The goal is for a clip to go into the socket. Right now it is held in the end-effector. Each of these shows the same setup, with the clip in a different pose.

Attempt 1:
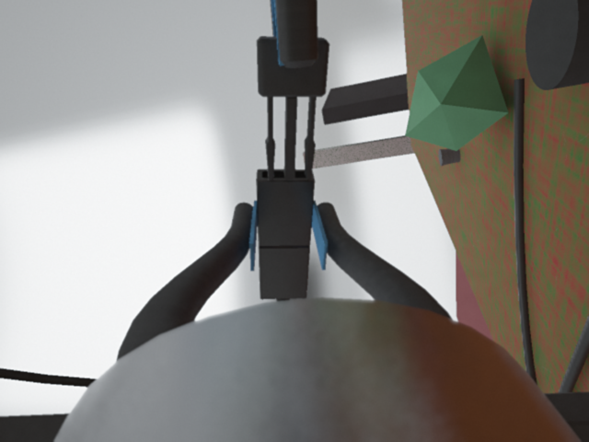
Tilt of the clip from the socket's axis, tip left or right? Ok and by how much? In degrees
0°

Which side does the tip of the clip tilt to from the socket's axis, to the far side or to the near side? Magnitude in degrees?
0°

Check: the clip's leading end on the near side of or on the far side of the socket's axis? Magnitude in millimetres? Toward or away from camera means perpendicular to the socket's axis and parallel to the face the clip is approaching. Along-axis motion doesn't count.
near side, 5.0 mm
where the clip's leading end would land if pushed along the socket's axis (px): [289, 180]
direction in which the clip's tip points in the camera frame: [-0.03, 0.83, 0.55]

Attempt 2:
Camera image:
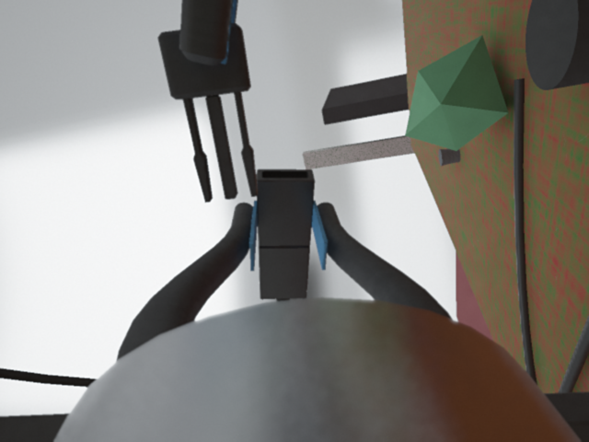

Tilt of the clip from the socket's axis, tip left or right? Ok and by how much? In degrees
right, 7°

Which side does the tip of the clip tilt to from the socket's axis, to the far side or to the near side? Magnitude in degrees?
near side, 16°

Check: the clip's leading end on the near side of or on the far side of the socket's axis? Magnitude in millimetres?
near side, 26.6 mm
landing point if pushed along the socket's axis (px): [233, 214]
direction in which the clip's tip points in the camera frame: [0.12, 0.94, 0.32]

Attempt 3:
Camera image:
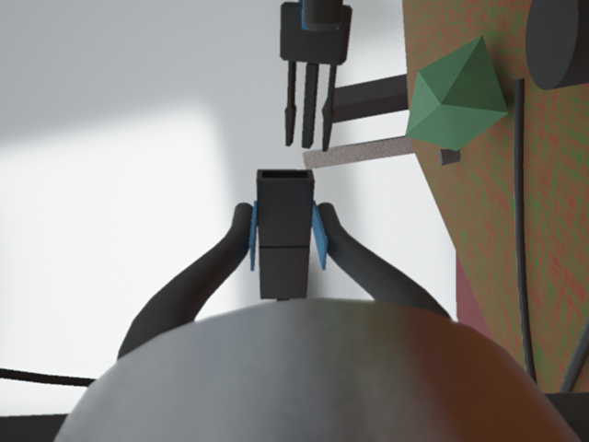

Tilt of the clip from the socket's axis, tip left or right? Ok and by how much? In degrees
left, 1°

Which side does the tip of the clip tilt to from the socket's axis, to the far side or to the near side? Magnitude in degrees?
0°

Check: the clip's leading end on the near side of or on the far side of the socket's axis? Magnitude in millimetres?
far side, 2.9 mm
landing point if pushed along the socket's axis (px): [305, 171]
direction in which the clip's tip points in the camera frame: [-0.04, 0.83, 0.55]

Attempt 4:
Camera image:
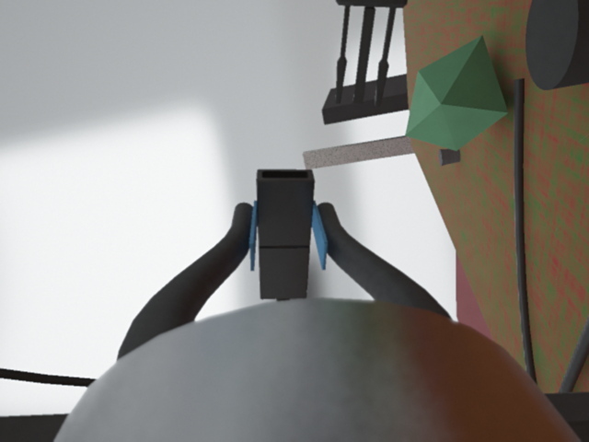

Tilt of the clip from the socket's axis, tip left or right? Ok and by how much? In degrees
0°

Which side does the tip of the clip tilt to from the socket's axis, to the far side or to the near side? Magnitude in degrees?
0°

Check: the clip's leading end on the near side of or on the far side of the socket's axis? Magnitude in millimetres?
far side, 7.3 mm
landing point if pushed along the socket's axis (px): [348, 170]
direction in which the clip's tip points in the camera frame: [-0.03, 0.83, 0.55]

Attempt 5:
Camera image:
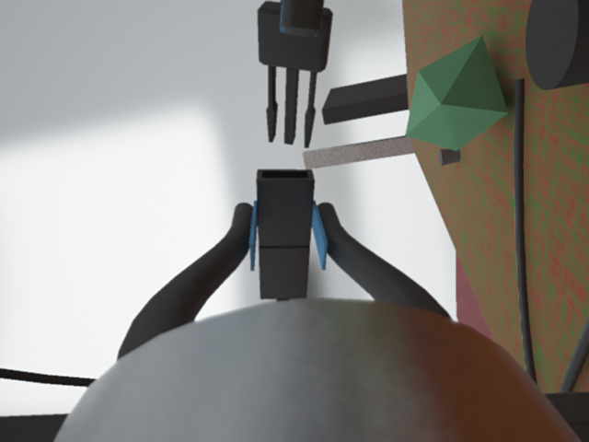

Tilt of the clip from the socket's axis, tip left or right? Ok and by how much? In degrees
left, 1°

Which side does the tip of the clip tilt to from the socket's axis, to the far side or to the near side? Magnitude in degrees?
far side, 14°

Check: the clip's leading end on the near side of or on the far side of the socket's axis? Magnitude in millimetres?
far side, 6.5 mm
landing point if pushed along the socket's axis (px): [289, 167]
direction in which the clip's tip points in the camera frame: [-0.05, 0.67, 0.74]

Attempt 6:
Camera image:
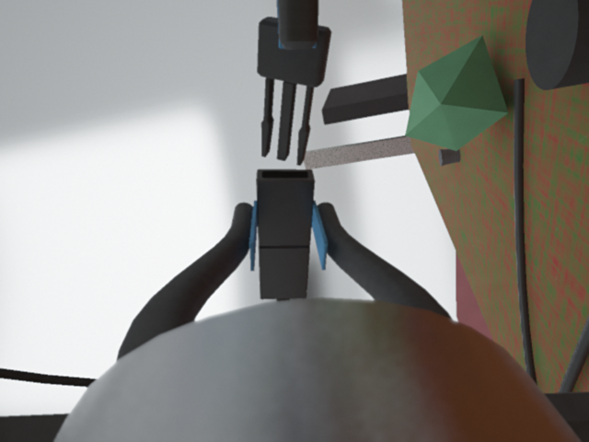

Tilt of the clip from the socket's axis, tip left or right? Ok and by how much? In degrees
left, 4°

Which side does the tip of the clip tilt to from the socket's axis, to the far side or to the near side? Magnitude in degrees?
far side, 7°

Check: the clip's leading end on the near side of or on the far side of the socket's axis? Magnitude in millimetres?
far side, 2.3 mm
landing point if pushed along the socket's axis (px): [282, 171]
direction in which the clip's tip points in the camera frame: [-0.10, 0.76, 0.64]
